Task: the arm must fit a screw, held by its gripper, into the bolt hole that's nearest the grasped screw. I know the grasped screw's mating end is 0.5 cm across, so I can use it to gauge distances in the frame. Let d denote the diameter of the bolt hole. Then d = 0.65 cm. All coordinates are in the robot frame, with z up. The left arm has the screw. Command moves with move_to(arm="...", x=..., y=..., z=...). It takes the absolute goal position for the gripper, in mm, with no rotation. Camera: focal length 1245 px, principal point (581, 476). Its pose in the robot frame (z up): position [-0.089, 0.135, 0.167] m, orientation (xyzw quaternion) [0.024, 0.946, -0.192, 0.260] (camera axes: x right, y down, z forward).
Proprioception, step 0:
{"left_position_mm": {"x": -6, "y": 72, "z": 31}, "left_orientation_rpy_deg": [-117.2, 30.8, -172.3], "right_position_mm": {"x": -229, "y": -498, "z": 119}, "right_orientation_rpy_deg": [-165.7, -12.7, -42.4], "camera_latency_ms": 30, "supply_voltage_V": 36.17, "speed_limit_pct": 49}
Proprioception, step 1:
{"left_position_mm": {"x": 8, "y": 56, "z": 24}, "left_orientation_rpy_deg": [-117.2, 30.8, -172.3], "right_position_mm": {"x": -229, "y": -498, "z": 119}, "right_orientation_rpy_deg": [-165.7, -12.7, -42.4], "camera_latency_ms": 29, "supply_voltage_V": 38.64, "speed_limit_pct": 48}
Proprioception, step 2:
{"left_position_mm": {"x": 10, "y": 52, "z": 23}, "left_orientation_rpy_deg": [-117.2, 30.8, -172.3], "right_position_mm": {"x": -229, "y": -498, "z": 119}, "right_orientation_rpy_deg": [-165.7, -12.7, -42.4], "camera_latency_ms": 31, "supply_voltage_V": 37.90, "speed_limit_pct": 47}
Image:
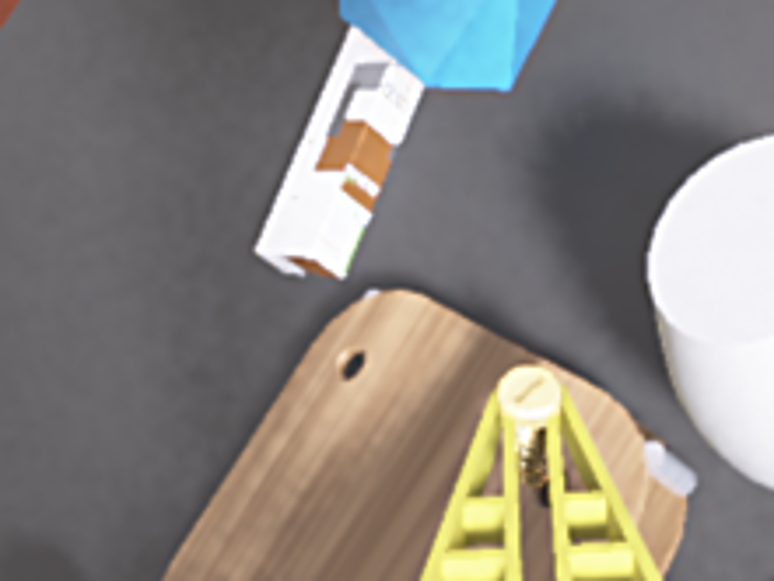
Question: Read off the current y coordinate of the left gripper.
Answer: 52 mm
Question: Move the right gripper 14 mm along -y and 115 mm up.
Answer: move_to(arm="right", x=-229, y=-512, z=234)
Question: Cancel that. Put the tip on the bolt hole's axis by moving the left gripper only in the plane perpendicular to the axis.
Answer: move_to(arm="left", x=10, y=52, z=23)
